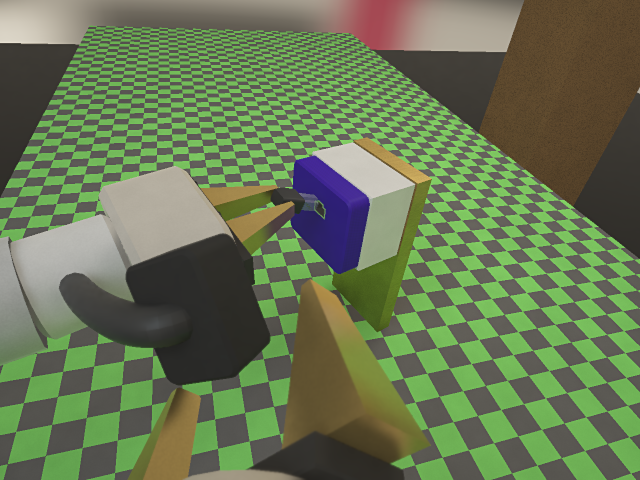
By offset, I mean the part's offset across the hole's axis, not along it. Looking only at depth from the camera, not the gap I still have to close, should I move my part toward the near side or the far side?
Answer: Toward the far side.

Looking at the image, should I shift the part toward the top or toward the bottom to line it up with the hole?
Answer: Shift it toward the bottom of the image.

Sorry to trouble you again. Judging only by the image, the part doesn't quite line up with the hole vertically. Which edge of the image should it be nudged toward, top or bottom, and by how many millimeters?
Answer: Bottom, 6.1 mm

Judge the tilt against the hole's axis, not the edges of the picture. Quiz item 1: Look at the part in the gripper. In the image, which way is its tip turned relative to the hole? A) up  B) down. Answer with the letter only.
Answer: B

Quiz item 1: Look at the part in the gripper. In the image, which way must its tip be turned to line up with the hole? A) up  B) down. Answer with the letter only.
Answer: A

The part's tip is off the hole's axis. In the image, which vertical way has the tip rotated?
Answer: Down

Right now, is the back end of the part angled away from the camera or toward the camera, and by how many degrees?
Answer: Toward the camera, 14 degrees

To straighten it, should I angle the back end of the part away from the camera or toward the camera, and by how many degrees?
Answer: Away from the camera, 14 degrees

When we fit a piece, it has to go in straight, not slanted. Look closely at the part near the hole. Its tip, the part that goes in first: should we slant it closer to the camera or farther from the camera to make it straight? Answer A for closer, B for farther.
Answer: A
